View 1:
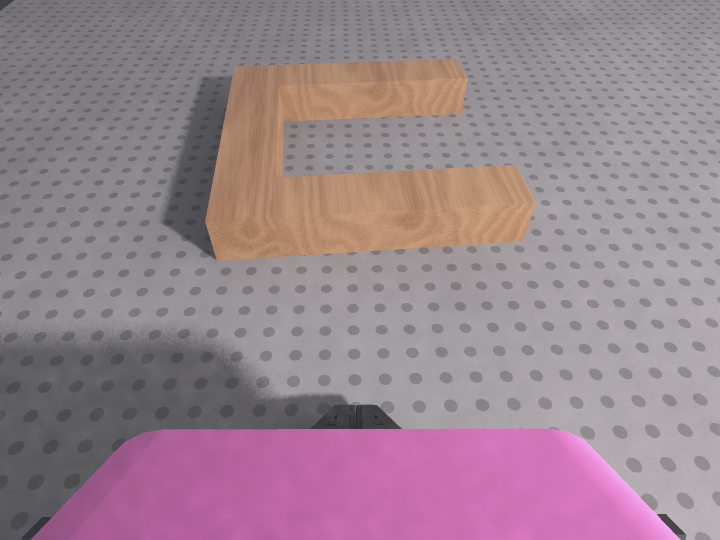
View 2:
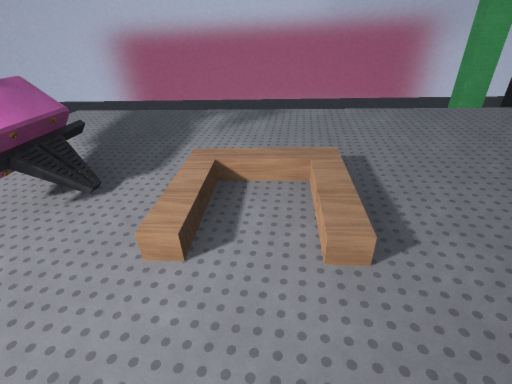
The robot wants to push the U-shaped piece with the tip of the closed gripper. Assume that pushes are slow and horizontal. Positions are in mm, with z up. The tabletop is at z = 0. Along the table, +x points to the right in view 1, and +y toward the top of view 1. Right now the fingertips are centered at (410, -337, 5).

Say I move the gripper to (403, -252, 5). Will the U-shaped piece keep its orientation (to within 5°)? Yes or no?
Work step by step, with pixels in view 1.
The push goes from (355, 416) to (340, 214).
In view 1, it goes mostly up.
The center of mass is at (333, 142). Projected to the push's height, it's at (333, 150).
The push's line passes through the center of mass.
Pushing up, through the center of mass, slides it with almost no turn.
Answer: Yes

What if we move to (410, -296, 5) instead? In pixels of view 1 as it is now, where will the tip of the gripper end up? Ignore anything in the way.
(356, 300)

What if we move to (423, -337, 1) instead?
(402, 423)

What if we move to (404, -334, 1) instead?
(336, 413)

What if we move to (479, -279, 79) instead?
(639, 53)
